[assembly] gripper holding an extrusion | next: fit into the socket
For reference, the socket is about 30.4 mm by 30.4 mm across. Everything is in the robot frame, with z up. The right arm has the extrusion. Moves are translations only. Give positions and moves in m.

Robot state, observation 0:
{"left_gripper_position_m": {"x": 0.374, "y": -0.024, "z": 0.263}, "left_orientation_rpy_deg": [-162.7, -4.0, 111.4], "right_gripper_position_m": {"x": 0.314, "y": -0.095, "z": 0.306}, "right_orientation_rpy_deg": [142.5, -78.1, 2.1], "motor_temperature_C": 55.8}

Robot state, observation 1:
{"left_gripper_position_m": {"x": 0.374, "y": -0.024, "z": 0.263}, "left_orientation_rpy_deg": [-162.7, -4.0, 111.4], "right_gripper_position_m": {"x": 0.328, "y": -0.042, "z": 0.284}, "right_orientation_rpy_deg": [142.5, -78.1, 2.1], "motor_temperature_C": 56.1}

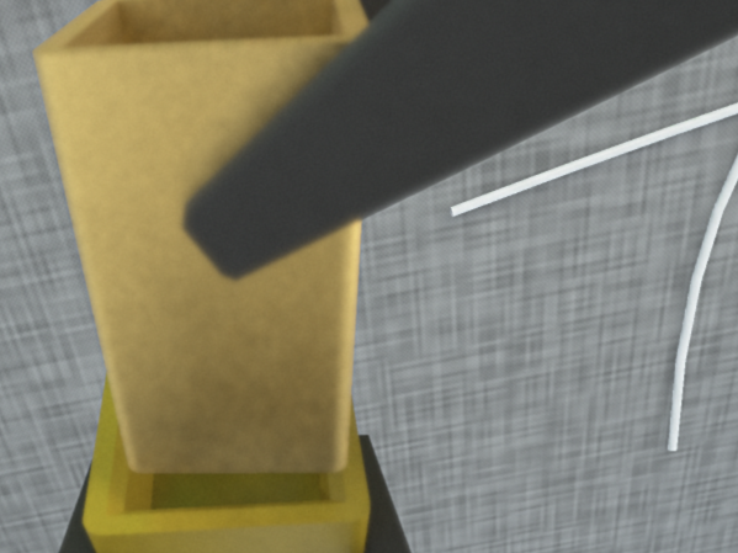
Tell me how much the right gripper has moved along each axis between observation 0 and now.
{"x": 0.014, "y": 0.053, "z": -0.022}
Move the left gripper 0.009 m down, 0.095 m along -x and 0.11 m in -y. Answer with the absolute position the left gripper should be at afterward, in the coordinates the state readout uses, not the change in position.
{"x": 0.279, "y": -0.134, "z": 0.254}
